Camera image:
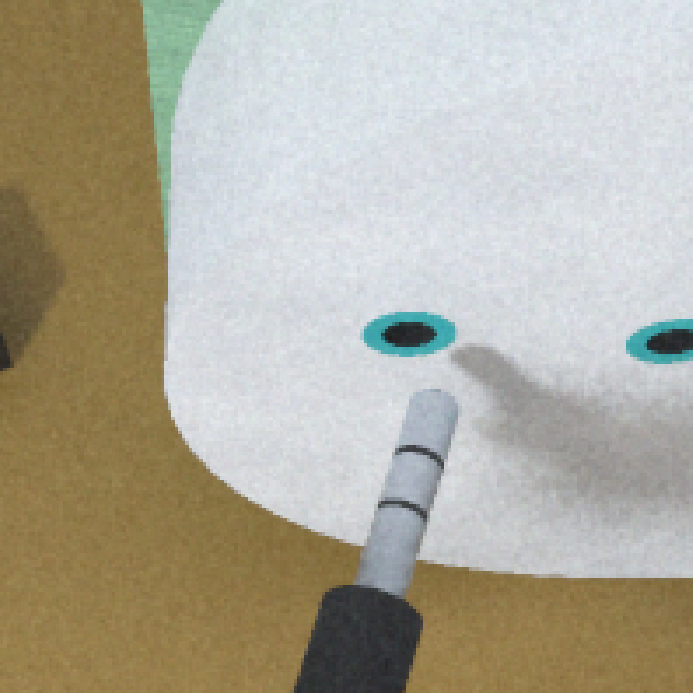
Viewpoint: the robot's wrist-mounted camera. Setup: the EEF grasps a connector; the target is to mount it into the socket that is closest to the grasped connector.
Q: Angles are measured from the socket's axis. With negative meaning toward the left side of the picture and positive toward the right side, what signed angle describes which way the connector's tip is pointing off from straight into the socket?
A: +14°
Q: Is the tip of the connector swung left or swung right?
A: It's swung right.
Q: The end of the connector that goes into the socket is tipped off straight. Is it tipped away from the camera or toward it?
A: away
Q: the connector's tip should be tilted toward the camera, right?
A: yes
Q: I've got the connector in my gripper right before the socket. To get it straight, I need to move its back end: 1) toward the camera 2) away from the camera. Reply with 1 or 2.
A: 2
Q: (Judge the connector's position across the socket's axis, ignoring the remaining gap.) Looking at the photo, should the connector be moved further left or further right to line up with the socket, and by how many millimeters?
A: Further left, 3 mm
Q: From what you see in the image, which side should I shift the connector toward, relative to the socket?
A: The left
